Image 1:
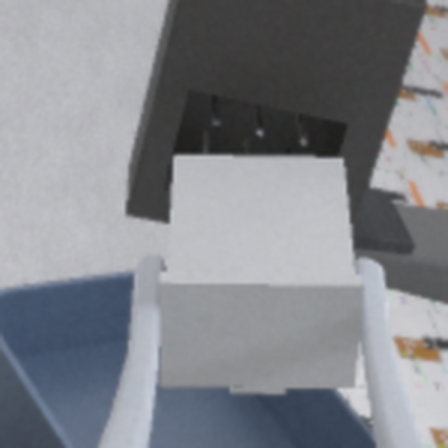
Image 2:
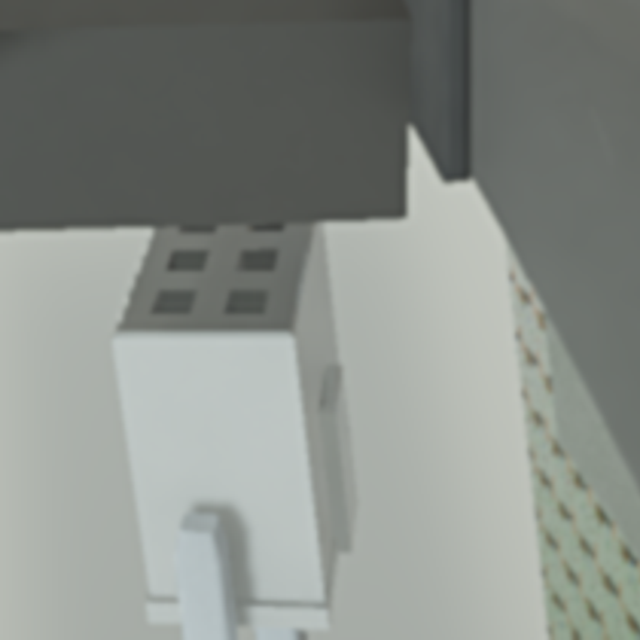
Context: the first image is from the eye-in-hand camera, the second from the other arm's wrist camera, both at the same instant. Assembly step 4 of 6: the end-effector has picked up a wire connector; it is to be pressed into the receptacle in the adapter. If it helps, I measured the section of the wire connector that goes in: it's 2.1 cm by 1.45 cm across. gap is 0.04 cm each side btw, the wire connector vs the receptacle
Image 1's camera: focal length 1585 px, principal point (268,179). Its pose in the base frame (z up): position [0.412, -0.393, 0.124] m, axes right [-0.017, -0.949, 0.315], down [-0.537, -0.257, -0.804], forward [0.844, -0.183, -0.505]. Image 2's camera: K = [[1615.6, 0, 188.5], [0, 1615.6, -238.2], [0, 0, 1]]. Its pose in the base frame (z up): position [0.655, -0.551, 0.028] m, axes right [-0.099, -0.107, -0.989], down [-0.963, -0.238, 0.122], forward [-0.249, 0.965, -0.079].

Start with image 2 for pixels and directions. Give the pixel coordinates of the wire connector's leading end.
(222,260)
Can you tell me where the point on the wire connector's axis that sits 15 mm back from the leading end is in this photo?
(242,414)
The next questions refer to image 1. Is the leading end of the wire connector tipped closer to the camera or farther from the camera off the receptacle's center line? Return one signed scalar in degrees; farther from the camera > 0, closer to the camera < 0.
-6.0
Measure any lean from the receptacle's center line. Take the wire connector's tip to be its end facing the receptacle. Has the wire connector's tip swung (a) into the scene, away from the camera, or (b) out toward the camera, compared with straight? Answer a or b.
b
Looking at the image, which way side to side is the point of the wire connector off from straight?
Right
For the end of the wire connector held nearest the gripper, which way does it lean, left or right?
left
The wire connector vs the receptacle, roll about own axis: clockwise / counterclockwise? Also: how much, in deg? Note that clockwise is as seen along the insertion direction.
12.7 deg counterclockwise
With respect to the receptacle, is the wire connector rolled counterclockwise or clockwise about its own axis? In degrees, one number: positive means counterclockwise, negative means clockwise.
12.7
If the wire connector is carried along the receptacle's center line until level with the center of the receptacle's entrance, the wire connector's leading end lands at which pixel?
(253,159)
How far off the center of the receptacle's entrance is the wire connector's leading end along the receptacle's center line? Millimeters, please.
12.4 mm
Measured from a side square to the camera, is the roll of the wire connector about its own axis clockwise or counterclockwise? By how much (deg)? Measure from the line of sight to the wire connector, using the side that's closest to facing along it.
2.6 deg clockwise
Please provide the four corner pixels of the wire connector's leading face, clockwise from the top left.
(174,153), (343,156), (336,250), (174,248)
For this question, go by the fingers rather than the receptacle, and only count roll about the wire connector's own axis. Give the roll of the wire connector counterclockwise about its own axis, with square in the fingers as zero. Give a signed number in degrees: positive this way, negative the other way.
0.0
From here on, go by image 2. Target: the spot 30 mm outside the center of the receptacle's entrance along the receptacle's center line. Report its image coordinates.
(220,443)
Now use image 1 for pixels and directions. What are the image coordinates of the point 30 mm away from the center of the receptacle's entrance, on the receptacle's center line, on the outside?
(264,272)
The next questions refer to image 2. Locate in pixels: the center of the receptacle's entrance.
(217,126)
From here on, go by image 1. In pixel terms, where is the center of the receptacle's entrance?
(255,157)
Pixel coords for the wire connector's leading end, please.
(257,203)
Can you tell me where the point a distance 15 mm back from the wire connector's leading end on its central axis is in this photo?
(258,274)
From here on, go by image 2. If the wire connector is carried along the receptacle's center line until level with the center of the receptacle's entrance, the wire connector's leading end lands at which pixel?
(221,125)
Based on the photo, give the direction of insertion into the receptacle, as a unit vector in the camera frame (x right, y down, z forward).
[-0.01, -0.97, -0.24]
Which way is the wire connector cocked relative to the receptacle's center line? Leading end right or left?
Left
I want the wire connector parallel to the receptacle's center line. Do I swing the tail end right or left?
Left
